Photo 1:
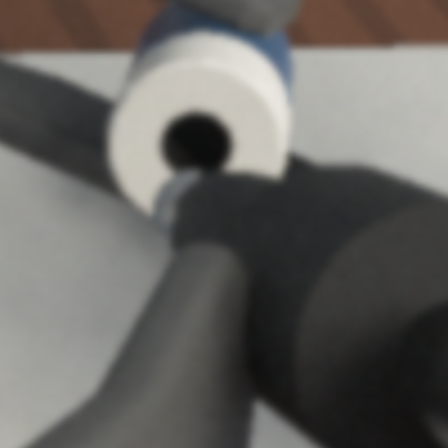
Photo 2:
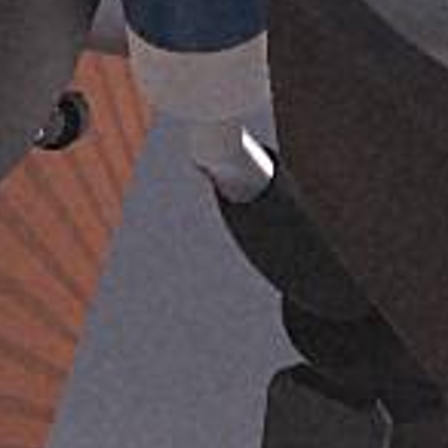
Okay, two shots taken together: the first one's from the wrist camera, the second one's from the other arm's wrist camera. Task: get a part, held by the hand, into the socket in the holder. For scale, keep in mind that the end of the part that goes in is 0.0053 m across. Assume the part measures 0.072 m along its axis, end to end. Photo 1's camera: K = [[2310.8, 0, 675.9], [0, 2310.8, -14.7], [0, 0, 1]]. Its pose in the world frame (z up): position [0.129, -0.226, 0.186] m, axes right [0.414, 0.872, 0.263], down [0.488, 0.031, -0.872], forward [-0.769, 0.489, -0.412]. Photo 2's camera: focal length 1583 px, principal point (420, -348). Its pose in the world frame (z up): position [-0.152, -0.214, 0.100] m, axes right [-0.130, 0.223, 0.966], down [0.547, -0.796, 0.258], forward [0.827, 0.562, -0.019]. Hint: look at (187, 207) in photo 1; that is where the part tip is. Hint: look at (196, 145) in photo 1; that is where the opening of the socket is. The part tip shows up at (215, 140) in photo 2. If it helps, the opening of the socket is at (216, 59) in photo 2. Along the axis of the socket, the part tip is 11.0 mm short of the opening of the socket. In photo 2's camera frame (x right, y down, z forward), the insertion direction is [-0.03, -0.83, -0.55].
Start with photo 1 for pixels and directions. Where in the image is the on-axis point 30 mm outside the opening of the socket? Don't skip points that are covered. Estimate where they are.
(167, 280)

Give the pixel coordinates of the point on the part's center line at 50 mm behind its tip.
(408, 333)

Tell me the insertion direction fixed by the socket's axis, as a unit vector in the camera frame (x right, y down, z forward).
[-0.14, -0.23, 0.96]

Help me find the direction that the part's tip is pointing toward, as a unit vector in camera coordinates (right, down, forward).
[-0.43, -0.05, 0.90]

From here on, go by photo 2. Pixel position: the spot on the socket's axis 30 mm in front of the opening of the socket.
(248, 276)

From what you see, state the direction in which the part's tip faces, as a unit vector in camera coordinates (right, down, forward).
[-0.30, -0.65, -0.70]

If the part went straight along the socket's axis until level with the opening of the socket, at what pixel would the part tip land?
(202, 55)

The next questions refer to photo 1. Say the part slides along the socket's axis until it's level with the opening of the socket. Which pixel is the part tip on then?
(196, 162)

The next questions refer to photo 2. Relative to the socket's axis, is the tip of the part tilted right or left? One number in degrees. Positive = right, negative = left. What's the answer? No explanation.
-18

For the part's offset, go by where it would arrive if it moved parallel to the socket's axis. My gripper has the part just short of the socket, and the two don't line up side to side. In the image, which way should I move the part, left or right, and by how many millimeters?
Right, 1.1 mm

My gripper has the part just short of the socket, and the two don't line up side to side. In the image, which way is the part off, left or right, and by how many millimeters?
Left, 1.1 mm

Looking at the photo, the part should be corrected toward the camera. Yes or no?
Yes

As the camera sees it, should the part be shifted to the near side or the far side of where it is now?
the near side

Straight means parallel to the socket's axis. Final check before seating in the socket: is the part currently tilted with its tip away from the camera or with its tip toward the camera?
It is tilted with its tip 9° toward the camera.

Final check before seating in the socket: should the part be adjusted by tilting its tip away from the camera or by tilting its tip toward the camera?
It should be adjusted by tilting its tip 9° away from the camera.
